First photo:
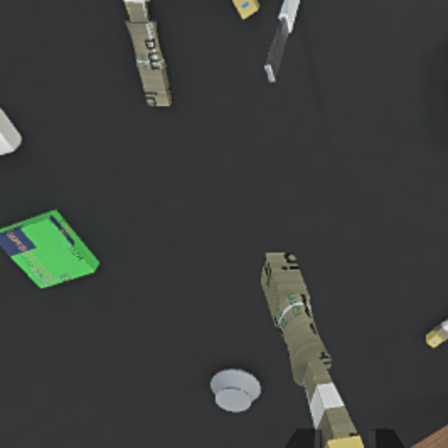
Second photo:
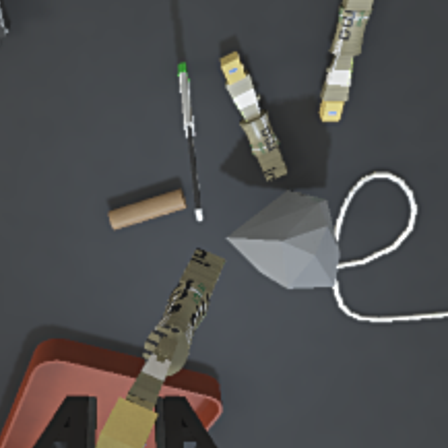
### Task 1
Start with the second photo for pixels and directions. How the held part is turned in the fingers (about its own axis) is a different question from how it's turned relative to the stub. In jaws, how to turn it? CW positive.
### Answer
-14.7°
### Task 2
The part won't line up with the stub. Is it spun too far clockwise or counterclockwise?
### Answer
It's spun 26.8° too far clockwise.
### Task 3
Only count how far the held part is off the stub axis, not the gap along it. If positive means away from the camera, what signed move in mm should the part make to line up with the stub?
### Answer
+33.6 mm
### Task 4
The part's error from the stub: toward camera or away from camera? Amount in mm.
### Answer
Toward camera, 33.6 mm.
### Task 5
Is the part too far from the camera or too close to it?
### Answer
Too close to the camera, by 33.6 mm.
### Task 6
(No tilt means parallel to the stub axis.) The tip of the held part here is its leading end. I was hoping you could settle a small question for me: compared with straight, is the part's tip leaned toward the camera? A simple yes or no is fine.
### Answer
No
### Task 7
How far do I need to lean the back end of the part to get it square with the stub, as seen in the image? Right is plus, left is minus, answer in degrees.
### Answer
16.2°
